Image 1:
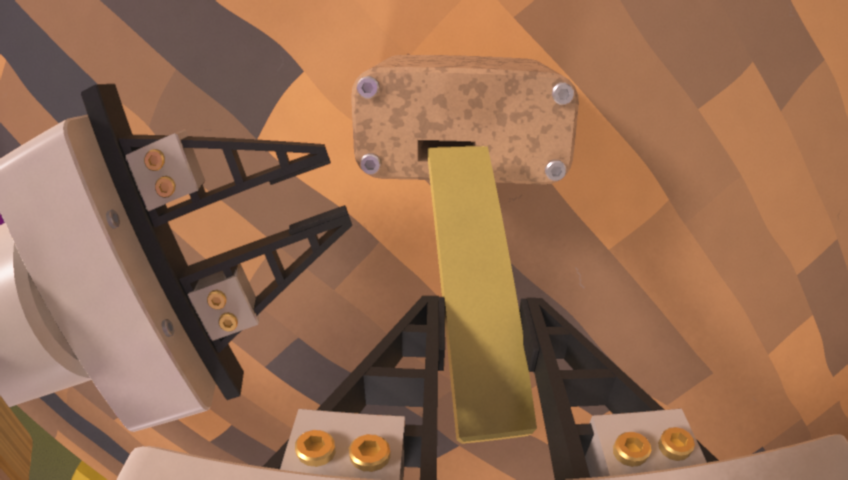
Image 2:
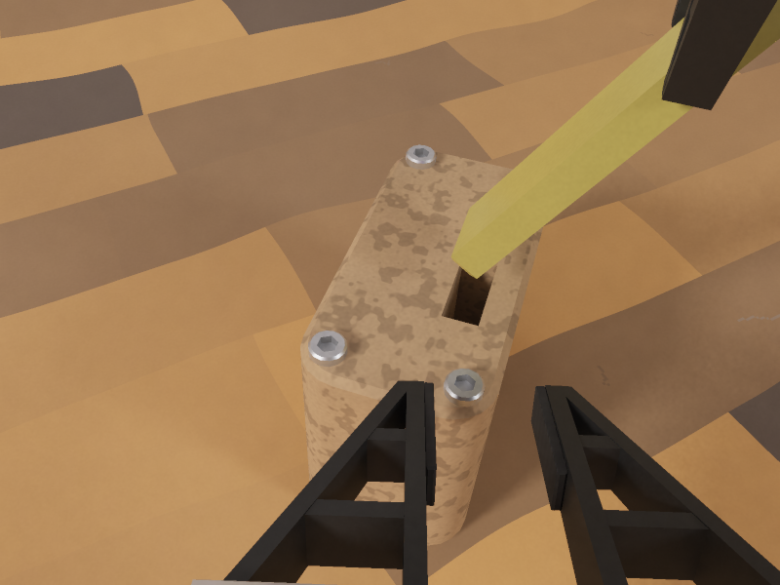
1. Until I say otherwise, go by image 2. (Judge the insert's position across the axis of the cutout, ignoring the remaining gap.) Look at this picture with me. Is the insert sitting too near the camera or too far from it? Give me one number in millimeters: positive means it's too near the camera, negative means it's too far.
-3.4 mm

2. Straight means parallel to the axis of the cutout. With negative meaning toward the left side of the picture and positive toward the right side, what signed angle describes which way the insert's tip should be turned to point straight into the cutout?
+34°

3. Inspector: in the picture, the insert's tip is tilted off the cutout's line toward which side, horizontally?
Left

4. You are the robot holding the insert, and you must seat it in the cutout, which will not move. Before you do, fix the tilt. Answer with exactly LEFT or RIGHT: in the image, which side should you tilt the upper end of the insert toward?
LEFT

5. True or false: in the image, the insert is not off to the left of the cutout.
False

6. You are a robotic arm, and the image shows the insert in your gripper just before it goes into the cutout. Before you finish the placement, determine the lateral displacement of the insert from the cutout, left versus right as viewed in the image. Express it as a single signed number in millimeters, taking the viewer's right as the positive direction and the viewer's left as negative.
-1.6 mm
